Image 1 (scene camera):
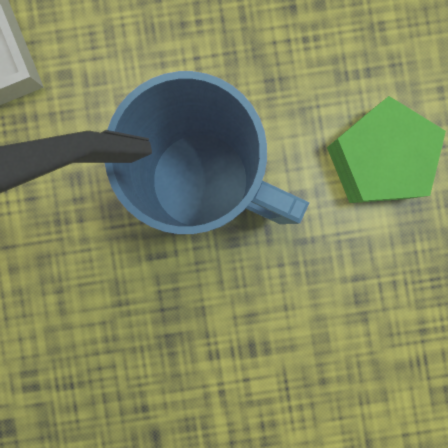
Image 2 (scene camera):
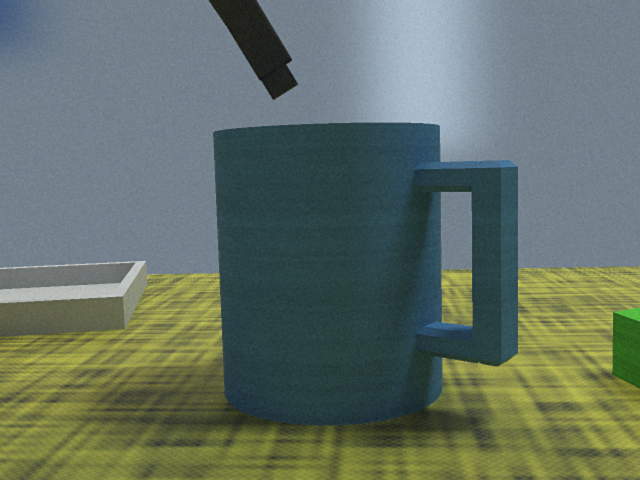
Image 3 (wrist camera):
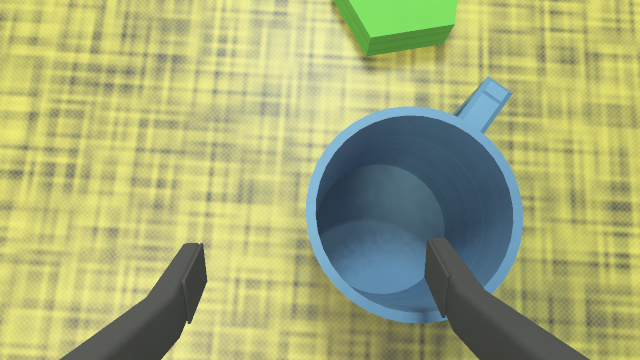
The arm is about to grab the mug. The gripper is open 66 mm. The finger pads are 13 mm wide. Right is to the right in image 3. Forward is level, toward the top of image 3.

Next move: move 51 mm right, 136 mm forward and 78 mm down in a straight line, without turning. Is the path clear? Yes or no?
No
